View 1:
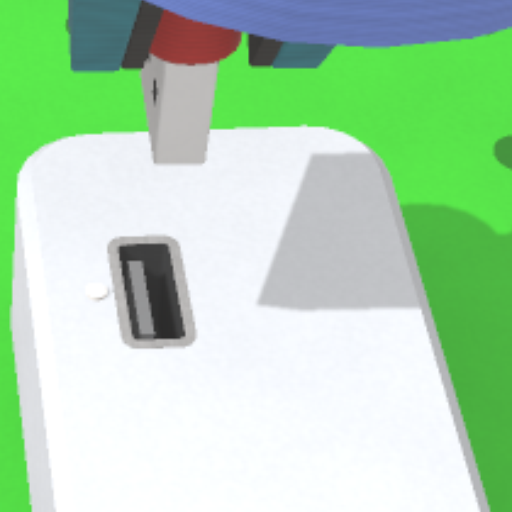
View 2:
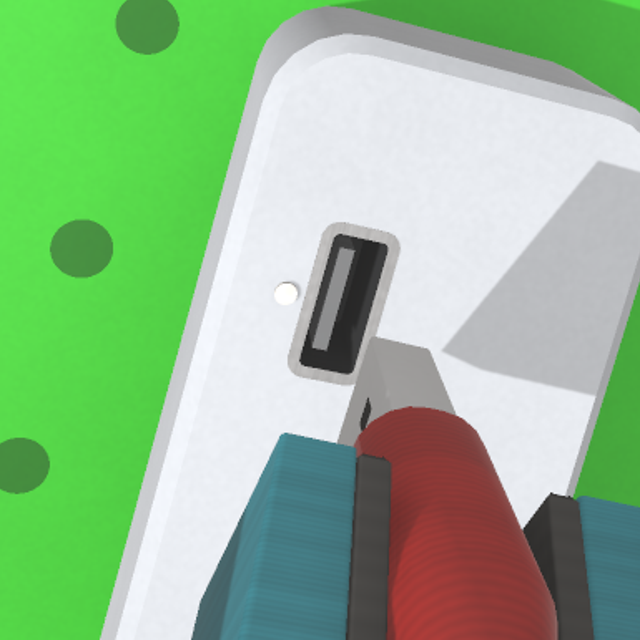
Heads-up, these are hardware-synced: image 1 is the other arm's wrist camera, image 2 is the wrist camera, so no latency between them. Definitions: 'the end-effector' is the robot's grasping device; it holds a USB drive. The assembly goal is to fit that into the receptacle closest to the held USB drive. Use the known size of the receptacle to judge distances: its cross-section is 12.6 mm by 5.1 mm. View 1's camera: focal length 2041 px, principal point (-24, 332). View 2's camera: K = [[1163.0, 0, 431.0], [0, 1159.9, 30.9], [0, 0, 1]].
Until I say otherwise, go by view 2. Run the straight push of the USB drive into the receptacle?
Yes. It's lined up and straight, so guide it straight in.
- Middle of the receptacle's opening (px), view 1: (151, 290)
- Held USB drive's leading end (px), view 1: (171, 119)
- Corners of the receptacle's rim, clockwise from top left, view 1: (117, 245), (168, 243), (186, 338), (133, 340)
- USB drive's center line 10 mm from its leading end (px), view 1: (182, 31)
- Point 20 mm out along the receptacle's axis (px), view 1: (169, 138)
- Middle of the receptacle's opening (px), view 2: (343, 304)
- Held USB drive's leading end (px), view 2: (375, 419)
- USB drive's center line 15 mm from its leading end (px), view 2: (407, 540)
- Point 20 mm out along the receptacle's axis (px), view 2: (370, 407)
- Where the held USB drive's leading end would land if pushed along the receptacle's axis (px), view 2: (344, 303)
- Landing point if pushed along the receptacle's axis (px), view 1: (151, 290)
